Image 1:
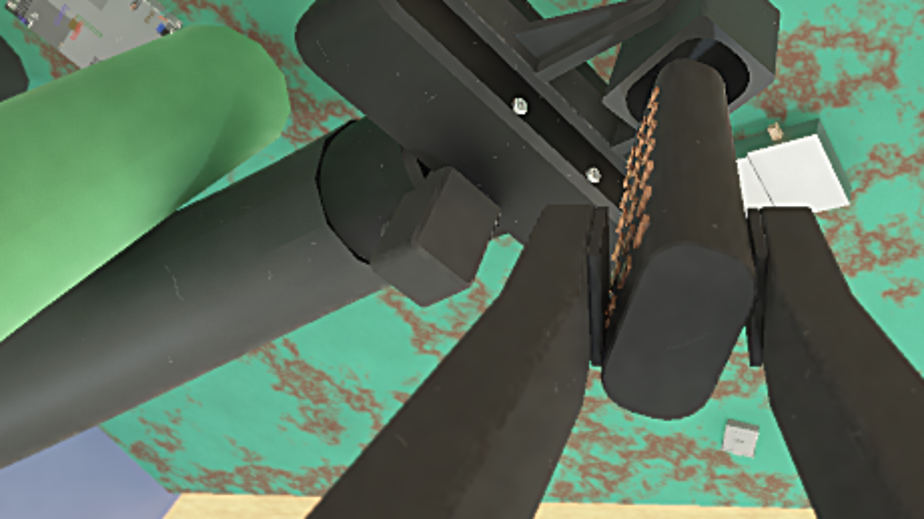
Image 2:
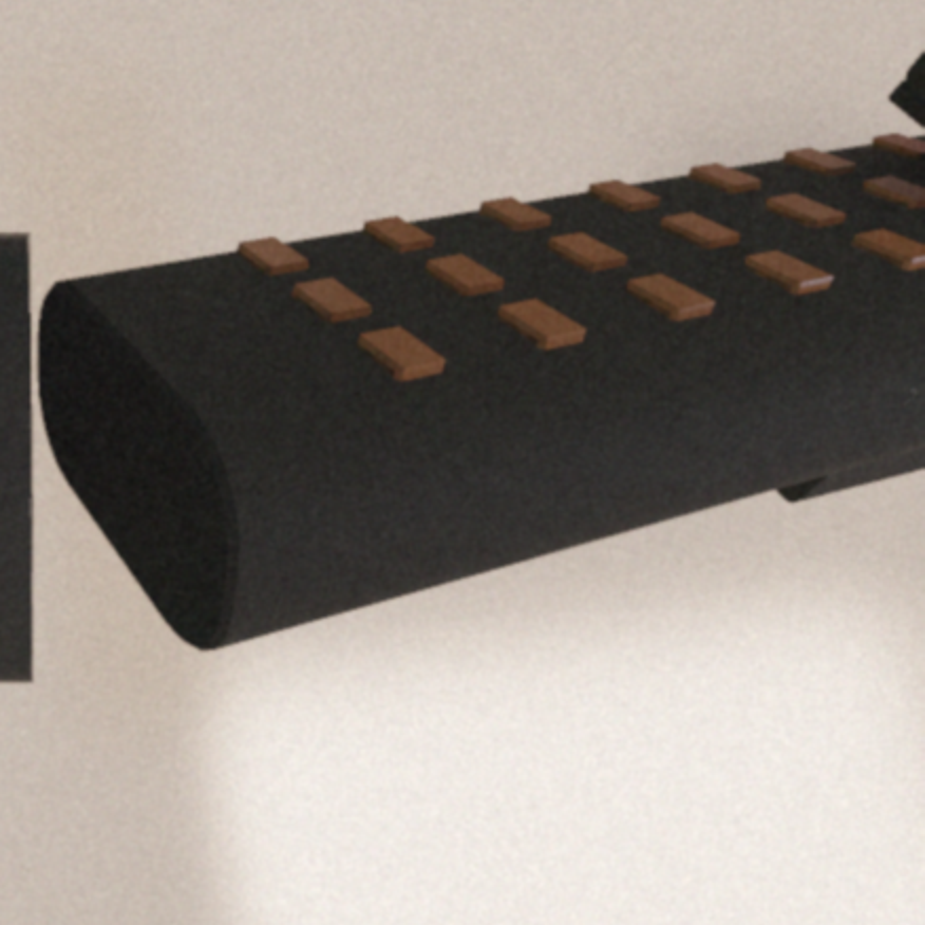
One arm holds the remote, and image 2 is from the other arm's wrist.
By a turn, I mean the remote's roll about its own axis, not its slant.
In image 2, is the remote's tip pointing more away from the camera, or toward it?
toward
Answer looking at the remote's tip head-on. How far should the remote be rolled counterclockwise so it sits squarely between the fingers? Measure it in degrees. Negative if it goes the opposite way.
-19.8
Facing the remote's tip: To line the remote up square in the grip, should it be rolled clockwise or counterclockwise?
clockwise
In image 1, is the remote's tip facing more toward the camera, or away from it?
away
